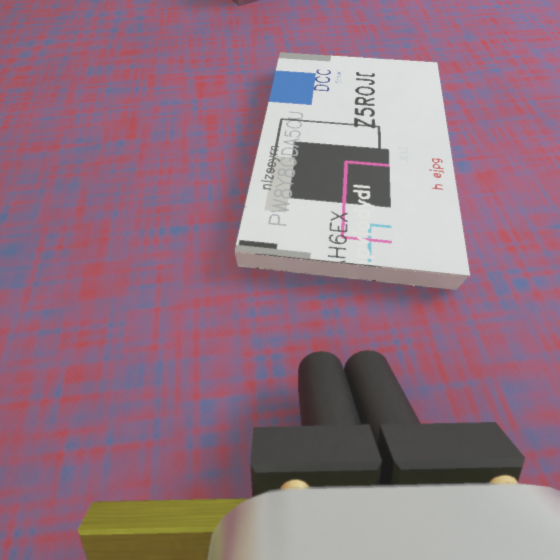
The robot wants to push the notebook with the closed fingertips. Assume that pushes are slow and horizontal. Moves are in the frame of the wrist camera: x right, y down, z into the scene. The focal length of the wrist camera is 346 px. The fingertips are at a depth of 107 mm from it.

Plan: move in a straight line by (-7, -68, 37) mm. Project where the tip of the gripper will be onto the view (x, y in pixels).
(309, 187)

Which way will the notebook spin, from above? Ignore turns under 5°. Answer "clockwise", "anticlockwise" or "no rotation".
clockwise
